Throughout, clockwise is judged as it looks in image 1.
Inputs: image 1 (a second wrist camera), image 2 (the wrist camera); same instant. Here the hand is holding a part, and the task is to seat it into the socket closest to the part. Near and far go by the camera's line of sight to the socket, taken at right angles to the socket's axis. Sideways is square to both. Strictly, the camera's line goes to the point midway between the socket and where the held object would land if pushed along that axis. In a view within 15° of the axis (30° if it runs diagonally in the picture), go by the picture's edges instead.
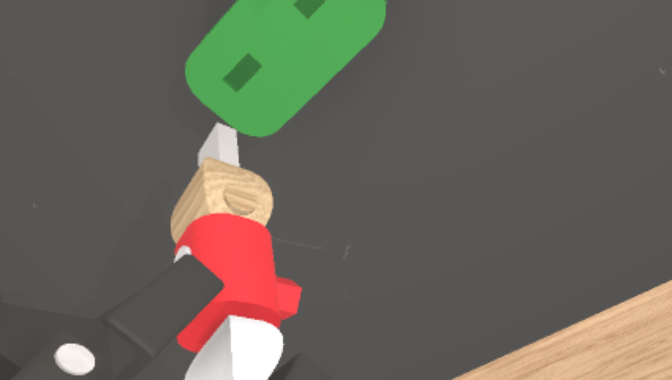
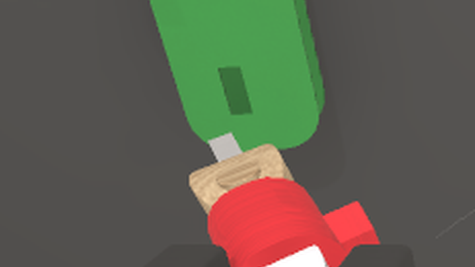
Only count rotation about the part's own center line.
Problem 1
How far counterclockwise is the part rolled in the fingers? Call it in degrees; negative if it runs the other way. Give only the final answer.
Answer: 9
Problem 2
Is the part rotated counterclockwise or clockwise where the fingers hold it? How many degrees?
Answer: Counterclockwise, 9 degrees
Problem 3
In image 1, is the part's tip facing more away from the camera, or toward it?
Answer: Away
